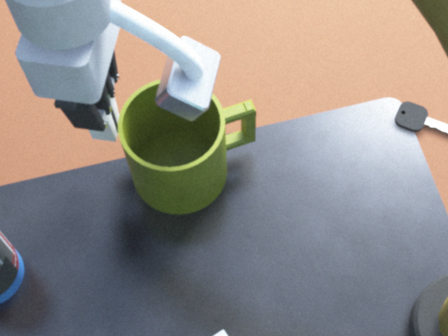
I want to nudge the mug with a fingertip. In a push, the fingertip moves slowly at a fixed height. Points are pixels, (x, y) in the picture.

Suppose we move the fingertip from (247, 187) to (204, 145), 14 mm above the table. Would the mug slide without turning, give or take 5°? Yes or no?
No
